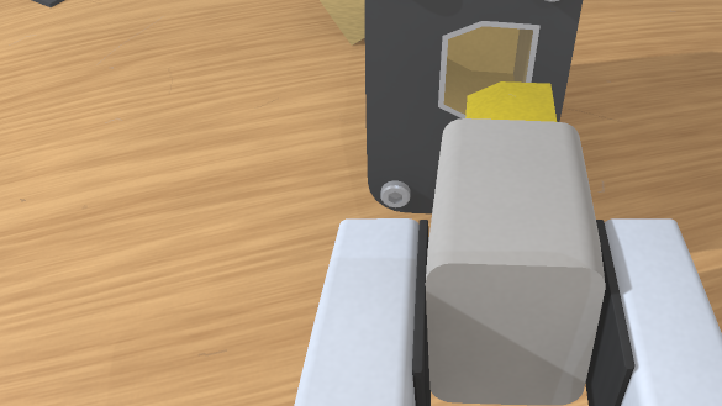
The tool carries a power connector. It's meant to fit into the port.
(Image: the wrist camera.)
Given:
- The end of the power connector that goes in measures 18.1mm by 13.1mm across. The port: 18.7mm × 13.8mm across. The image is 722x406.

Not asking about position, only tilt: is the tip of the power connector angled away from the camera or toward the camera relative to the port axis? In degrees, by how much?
Away, 7°
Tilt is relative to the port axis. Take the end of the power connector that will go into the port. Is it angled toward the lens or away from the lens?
Away from the lens
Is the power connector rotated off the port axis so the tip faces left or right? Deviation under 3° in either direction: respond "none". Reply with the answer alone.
none
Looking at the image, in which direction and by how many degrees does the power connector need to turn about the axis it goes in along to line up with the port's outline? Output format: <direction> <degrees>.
clockwise 4
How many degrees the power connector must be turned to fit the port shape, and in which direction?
4° clockwise
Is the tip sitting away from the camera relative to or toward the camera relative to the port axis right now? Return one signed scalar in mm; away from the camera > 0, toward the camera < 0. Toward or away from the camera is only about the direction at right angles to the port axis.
+5.3
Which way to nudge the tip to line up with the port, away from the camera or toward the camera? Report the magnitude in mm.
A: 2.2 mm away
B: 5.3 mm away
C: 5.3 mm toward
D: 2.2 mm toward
C
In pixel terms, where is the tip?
(506, 130)
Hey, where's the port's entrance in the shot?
(486, 75)
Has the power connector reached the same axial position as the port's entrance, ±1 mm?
No
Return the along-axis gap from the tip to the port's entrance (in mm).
9.3 mm
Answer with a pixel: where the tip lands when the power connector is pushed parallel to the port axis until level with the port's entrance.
(503, 99)
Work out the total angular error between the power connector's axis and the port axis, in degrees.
7°
